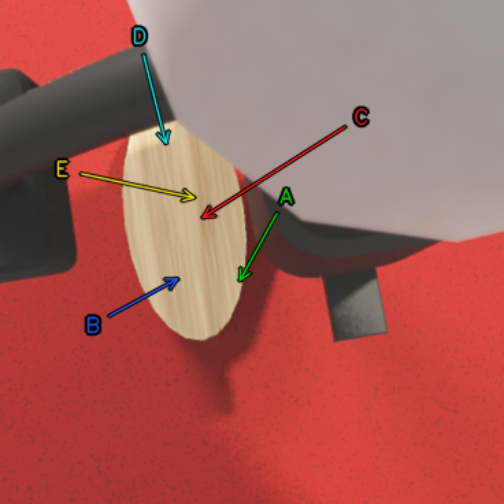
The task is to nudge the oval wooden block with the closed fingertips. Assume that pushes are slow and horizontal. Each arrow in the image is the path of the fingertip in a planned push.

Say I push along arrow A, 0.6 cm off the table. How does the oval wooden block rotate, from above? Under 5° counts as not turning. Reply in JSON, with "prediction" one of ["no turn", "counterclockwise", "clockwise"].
{"prediction": "clockwise"}
